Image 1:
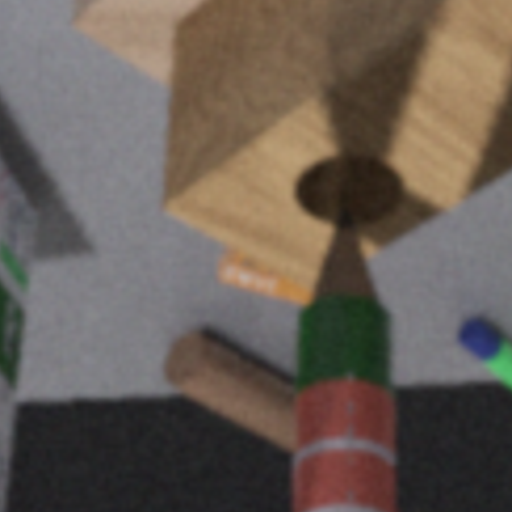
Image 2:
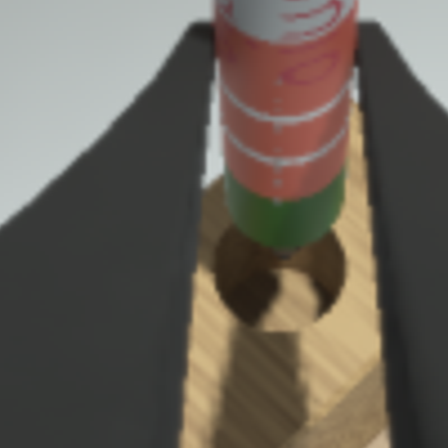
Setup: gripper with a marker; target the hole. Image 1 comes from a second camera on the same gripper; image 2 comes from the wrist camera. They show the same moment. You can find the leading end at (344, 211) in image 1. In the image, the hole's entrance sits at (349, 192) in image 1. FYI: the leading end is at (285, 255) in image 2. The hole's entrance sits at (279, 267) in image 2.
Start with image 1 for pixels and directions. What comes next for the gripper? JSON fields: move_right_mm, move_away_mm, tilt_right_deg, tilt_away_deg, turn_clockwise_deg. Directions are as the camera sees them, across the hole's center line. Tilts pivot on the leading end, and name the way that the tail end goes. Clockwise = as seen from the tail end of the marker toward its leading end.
{"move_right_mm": 0.8, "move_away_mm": -0.3, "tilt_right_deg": 0, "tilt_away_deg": 0, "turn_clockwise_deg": 0}
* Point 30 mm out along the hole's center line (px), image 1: (349, 358)
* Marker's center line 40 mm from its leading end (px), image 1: (344, 441)
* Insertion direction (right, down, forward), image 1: [0.00, -0.91, 0.42]
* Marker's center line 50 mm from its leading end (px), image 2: (285, 76)
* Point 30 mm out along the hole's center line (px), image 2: (278, 172)
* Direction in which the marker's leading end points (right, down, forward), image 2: [0.00, 0.49, 0.87]
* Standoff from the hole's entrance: 3.4 mm
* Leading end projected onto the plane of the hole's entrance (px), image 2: (285, 265)
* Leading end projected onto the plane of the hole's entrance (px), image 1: (344, 193)
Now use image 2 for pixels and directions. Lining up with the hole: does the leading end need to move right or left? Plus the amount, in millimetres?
Left, 0.8 mm
